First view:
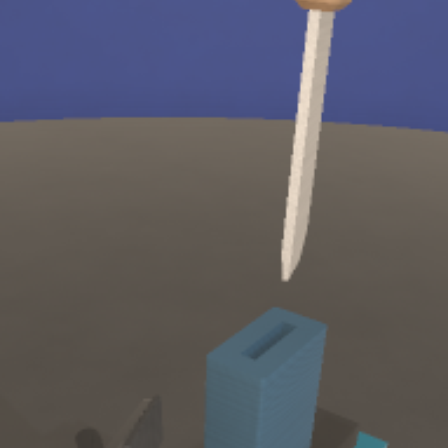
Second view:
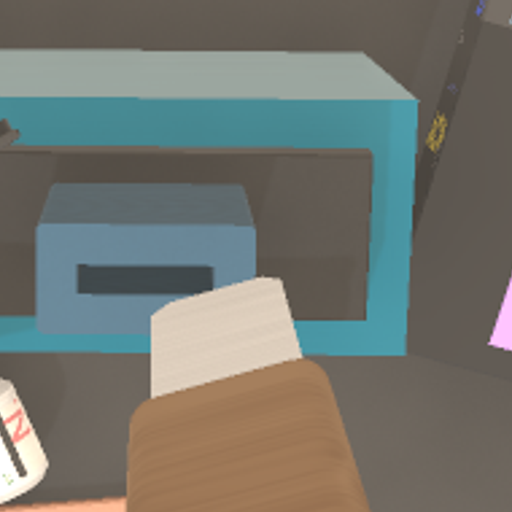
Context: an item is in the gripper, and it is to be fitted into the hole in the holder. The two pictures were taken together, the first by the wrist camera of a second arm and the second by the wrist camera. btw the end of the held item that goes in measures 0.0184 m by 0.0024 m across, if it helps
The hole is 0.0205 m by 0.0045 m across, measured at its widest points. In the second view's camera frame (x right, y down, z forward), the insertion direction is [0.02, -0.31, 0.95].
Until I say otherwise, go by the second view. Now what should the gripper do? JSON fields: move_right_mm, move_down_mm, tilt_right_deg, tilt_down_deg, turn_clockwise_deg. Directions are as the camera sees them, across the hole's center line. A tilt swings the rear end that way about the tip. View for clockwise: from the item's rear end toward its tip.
{"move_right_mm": -10.2, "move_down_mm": 1.0, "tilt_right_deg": 0, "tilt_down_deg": -1, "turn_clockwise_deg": 17}
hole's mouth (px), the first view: (269, 339)
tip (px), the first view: (291, 269)
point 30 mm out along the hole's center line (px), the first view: (279, 227)
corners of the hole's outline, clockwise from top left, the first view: (239, 354), (282, 321), (297, 326), (255, 360)
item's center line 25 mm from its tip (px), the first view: (302, 174)
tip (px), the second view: (216, 293)
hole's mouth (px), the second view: (145, 280)
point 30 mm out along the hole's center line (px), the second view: (144, 322)
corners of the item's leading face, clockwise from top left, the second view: (169, 302), (261, 276), (263, 284), (171, 310)
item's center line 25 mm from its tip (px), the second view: (221, 334)
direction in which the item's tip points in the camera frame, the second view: [0.02, -0.32, 0.95]
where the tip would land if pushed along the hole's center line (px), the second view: (213, 273)
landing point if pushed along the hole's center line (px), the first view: (286, 322)
